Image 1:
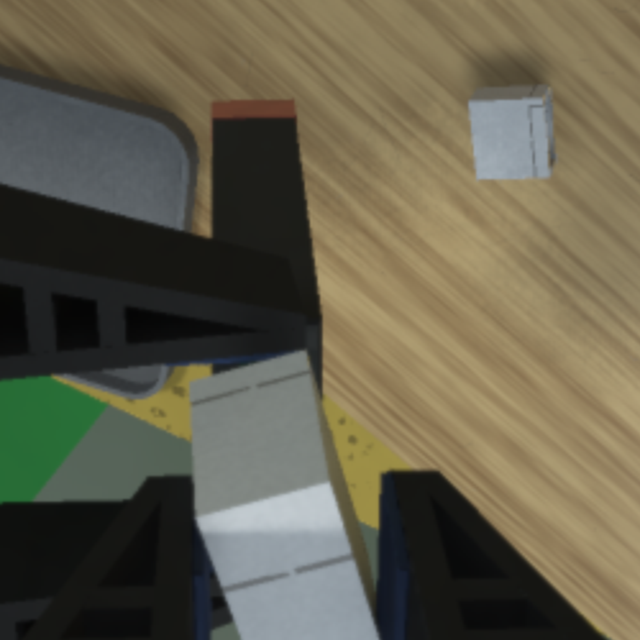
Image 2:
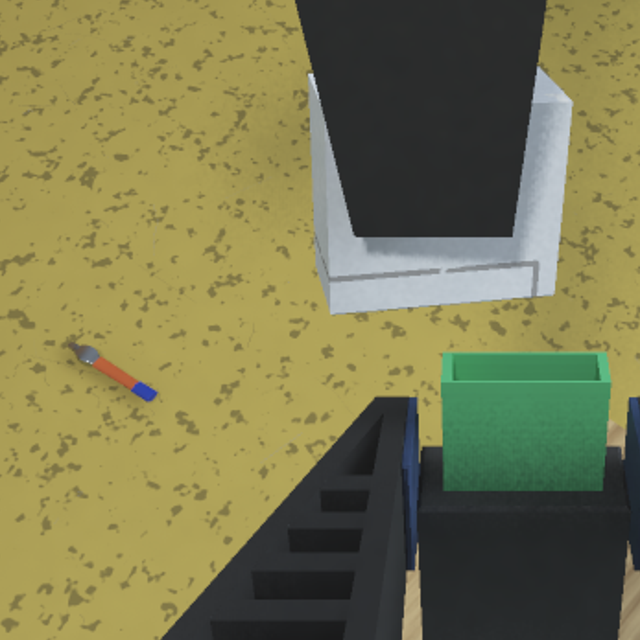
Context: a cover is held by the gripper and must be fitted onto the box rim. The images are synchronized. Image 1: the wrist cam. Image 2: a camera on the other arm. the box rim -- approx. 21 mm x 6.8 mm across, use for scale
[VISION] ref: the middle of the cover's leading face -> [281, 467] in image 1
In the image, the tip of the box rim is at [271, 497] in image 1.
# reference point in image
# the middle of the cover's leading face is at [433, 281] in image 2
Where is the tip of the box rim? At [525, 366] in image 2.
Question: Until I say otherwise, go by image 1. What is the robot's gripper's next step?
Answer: Tilt the cover's tail end 2° left and 3° closer to the camera, pivoting on its leading end. Twist it 15° clockwise, as seen from its tail end. Shift the cover 1 mm left and 11 mm farther from the camera. Then slide it straight on.
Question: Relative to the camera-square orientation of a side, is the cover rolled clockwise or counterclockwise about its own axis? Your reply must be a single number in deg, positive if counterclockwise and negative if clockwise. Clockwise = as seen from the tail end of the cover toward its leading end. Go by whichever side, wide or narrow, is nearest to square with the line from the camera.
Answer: 9
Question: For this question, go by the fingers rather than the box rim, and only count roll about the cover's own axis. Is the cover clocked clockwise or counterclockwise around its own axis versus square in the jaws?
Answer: counterclockwise
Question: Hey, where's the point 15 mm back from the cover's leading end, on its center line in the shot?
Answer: [293, 553]
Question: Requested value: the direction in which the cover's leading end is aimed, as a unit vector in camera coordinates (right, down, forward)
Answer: [-0.06, -0.53, 0.85]
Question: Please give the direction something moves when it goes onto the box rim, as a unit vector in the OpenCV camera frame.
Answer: [-0.02, -0.49, 0.87]
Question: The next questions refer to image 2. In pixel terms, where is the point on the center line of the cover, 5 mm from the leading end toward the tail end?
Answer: [434, 244]
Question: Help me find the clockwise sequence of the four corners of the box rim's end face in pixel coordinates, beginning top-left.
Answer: [442, 351], [606, 351], [611, 382], [440, 382]
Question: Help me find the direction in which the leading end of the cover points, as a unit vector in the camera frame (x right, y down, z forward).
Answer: [-0.05, 0.83, 0.55]
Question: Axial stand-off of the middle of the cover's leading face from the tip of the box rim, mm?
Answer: 12 mm
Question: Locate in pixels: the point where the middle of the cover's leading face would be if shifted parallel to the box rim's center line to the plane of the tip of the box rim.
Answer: [435, 363]
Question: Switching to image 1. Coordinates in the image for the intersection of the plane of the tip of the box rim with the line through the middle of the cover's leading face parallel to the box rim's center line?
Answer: [277, 412]
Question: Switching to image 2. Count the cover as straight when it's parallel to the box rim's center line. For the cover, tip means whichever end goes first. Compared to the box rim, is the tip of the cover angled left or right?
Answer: Left.
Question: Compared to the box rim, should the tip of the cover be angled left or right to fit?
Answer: Right.
